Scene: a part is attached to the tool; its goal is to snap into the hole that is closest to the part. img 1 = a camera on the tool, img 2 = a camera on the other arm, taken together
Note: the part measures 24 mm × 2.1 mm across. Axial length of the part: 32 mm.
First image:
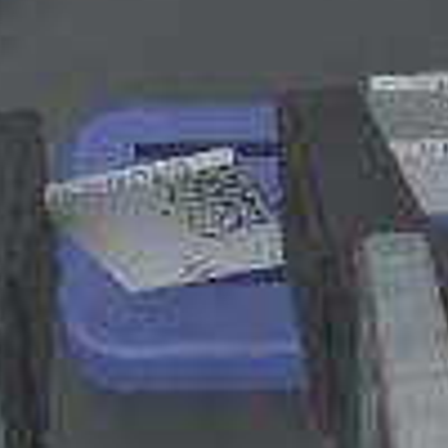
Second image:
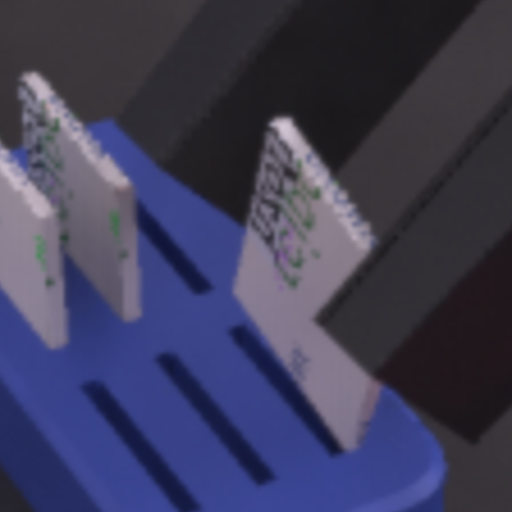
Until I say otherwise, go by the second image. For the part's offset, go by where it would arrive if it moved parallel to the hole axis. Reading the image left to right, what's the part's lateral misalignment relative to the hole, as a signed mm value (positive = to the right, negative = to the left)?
+1.1 mm
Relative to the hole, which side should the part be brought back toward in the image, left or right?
Left
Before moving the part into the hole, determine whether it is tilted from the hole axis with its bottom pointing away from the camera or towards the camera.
away
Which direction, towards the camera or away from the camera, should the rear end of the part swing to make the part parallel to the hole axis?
away
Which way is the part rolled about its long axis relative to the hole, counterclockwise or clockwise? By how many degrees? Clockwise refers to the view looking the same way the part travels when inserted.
counterclockwise, 4°
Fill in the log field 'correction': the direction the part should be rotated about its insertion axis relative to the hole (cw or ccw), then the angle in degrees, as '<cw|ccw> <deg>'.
cw 4
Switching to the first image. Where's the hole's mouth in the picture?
(223,275)
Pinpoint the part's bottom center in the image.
(215,270)
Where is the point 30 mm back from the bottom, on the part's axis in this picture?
(139,182)
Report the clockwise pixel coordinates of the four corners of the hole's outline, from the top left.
(133,267), (313,264), (314,281), (133,285)
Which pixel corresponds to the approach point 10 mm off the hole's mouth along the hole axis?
(223,248)
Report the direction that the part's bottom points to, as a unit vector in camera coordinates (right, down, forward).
[0.32, 0.54, 0.78]
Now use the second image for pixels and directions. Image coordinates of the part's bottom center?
(297,369)
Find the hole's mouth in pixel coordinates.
(287,388)
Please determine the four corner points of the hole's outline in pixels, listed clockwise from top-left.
(225,330), (244,323), (352,449), (332,457)
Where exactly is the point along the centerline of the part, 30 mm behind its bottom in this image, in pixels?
(338,214)
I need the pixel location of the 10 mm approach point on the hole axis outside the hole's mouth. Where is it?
(287,322)
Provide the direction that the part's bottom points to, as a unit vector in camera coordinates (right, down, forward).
[-0.17, 0.41, 0.90]
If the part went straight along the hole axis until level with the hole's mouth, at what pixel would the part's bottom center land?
(297,392)
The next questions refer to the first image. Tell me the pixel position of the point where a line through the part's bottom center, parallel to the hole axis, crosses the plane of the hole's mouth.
(215,279)
